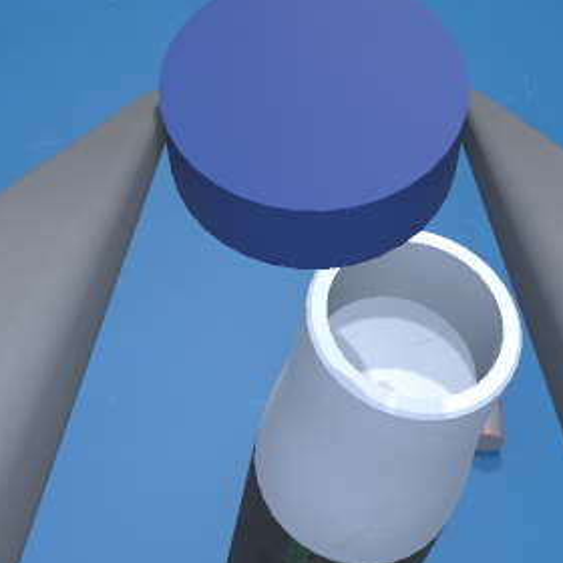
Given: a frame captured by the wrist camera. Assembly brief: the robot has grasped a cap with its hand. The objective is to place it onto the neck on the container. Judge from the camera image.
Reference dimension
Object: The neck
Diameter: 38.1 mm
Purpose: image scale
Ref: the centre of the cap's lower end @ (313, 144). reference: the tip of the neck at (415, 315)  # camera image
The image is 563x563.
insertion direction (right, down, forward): [-0.14, 0.67, 0.73]
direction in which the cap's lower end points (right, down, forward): [0.00, 0.62, 0.79]
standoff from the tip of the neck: 36.0 mm
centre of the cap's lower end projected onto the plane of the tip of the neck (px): (283, 277)
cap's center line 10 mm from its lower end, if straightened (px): (323, 99)
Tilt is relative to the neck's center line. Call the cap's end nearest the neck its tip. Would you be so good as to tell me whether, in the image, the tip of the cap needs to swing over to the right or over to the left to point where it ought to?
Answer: It needs to swing 7° over to the left.
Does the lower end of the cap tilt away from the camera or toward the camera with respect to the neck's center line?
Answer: away
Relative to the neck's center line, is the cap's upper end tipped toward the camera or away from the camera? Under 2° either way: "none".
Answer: toward
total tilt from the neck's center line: 10°
